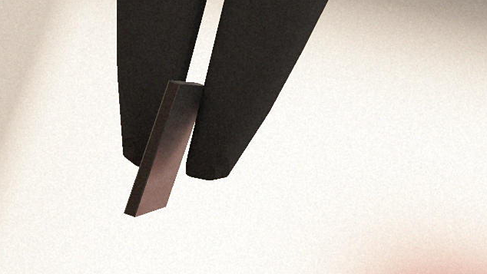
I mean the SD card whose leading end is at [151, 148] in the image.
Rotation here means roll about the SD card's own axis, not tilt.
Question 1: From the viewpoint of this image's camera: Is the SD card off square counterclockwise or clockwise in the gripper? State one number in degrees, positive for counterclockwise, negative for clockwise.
-8

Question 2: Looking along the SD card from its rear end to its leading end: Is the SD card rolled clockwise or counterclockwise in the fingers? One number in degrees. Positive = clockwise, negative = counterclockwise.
-8

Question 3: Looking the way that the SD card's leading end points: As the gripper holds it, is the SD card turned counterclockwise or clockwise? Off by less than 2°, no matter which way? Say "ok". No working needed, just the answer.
counterclockwise
